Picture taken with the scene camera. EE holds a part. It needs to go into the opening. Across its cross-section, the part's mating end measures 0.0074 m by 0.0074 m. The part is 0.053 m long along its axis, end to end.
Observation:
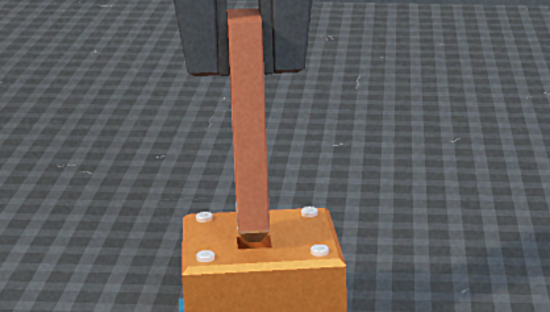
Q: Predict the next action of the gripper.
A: It's lined up and straight, so slide it straight in.
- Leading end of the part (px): (253, 239)
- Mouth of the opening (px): (254, 242)
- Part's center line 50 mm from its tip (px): (244, 29)
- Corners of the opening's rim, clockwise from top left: (236, 236), (270, 234), (272, 247), (237, 249)
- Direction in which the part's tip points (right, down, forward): [0.01, 0.91, 0.41]
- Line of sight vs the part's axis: 67.9 deg
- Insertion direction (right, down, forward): [0.01, 0.91, 0.41]
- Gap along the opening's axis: 0.6 mm
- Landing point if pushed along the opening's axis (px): (253, 242)
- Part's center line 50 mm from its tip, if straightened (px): (244, 29)
